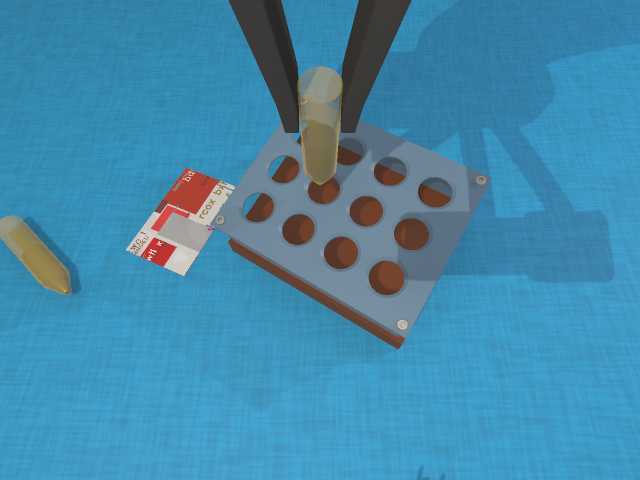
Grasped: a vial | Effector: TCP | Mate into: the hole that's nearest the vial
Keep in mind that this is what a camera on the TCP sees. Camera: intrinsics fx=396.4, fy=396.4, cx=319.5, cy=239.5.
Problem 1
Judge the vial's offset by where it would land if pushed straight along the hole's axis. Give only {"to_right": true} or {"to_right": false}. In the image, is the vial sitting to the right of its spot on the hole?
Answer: {"to_right": false}
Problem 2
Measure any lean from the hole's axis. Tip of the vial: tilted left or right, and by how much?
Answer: Left by 7.2°
